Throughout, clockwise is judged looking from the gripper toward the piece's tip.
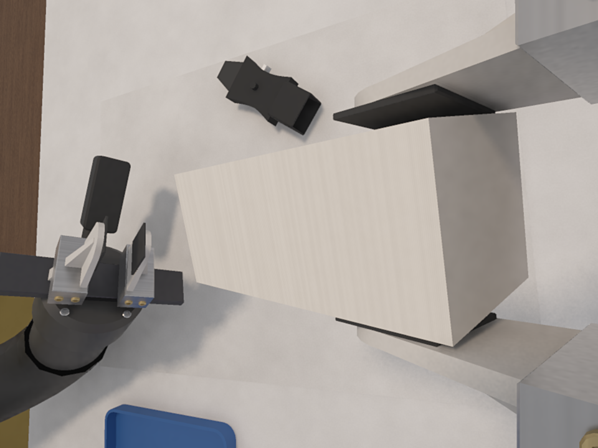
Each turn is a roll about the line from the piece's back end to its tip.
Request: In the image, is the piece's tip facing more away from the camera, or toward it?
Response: away
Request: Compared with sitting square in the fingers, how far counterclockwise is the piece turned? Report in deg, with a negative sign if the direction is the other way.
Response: 11
